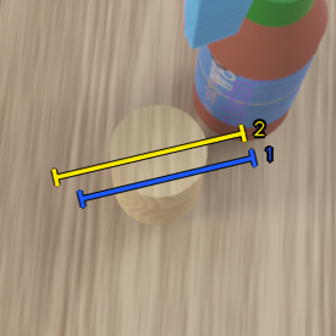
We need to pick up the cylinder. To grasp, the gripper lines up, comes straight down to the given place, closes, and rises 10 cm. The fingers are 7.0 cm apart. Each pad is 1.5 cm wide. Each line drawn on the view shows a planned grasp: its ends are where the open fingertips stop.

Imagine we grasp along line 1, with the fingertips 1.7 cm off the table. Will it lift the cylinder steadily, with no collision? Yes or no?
Yes
